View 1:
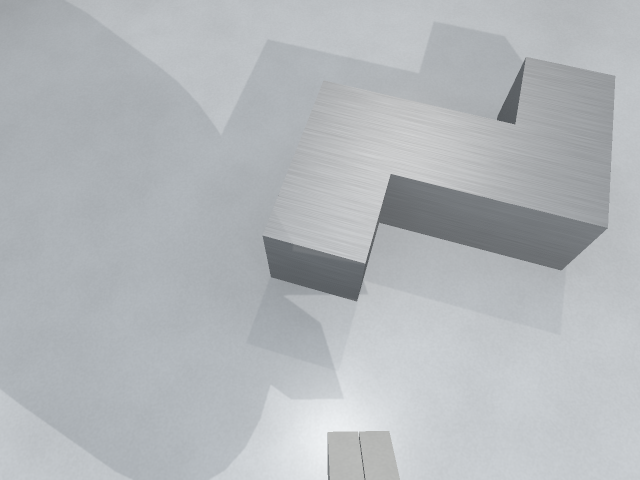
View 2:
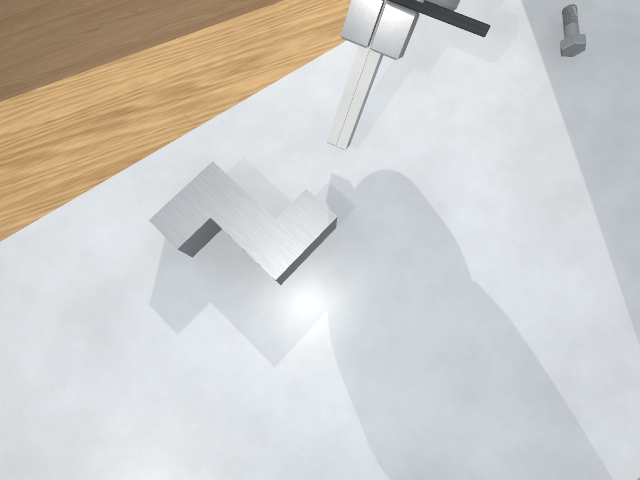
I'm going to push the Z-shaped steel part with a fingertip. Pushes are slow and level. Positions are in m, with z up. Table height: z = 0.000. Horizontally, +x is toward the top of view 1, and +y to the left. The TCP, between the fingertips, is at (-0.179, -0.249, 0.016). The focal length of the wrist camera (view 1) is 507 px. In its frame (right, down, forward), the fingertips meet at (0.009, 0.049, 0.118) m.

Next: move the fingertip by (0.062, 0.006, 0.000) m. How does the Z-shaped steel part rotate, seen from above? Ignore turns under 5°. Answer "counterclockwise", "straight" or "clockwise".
clockwise

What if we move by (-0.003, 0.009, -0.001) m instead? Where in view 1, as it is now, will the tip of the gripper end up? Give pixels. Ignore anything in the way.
(318, 462)
